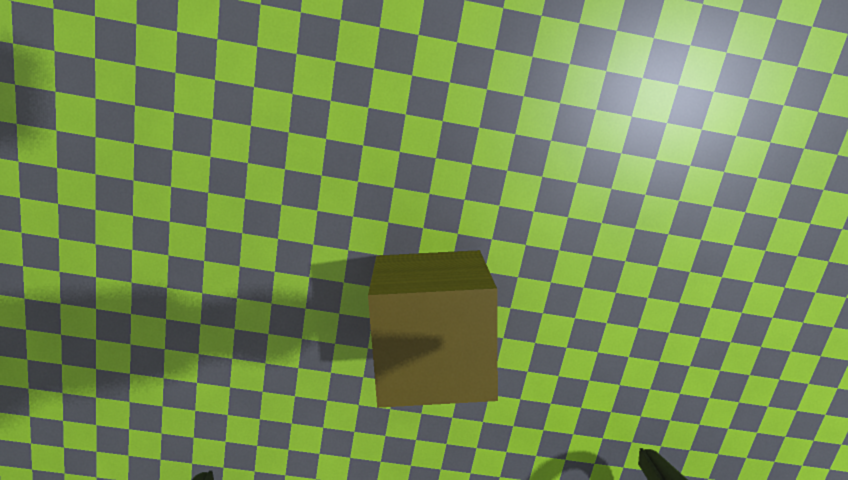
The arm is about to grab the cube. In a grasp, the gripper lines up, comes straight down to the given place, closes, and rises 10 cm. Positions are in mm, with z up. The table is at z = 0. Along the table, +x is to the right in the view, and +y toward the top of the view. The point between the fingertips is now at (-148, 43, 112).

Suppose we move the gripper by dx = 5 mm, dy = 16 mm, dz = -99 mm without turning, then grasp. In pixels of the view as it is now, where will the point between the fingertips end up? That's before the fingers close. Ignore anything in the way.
(432, 256)

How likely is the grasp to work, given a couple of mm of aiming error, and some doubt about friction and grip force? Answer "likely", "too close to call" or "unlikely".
too close to call

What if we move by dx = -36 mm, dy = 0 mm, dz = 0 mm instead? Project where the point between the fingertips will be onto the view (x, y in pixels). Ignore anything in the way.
(260, 470)

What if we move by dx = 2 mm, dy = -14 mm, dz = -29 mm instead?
(432, 433)

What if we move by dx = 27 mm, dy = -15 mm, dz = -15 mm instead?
(531, 473)

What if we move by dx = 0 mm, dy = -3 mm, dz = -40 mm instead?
(423, 380)
